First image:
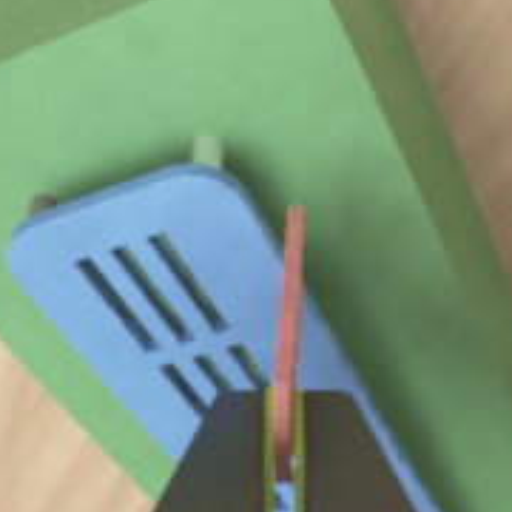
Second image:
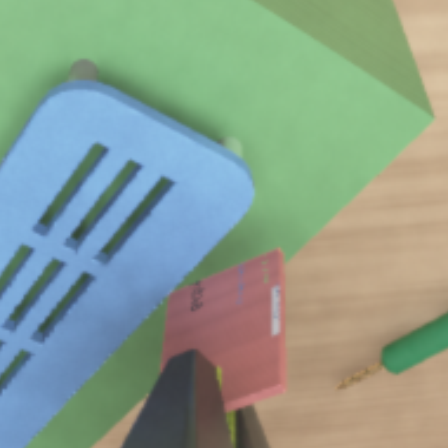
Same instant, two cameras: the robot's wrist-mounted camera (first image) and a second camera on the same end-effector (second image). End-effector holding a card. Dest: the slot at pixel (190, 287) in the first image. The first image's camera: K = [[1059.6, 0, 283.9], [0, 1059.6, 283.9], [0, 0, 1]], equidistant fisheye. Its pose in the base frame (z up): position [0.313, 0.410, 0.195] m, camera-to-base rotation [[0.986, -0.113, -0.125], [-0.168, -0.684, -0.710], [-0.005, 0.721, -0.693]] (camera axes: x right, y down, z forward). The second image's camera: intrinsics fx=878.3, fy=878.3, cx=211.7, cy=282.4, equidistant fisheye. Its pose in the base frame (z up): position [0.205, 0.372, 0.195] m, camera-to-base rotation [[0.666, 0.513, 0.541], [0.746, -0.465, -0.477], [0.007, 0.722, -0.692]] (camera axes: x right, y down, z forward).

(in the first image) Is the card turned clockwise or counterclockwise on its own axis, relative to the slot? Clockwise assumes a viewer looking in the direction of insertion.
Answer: clockwise
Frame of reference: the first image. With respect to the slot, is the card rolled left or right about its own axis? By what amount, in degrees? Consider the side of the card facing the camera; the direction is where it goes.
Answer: right, 23 deg
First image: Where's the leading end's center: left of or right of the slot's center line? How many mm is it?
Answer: right, 16 mm
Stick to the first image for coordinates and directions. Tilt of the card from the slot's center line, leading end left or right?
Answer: right
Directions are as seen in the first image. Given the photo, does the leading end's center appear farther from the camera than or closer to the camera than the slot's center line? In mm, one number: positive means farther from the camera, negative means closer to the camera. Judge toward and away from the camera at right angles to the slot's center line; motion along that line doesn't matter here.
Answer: -10
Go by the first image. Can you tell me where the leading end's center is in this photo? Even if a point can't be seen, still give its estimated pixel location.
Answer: [295, 263]
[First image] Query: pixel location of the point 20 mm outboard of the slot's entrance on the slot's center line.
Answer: [182, 383]
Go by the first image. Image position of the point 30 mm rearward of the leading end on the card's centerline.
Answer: [283, 425]
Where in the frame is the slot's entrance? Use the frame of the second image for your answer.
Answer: [132, 223]
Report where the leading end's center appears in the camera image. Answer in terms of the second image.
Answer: [225, 274]
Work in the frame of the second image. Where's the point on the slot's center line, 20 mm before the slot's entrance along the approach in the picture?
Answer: [126, 304]
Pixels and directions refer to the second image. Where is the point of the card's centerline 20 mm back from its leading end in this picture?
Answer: [220, 355]
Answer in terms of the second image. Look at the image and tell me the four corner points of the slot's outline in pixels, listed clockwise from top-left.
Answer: [162, 176], [176, 183], [106, 266], [93, 260]
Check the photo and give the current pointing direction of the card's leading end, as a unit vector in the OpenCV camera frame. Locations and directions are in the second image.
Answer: [0.05, -0.70, 0.71]
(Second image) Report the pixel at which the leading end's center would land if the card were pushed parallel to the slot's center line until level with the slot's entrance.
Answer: [224, 259]
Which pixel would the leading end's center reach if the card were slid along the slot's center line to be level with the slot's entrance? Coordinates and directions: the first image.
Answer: [295, 245]
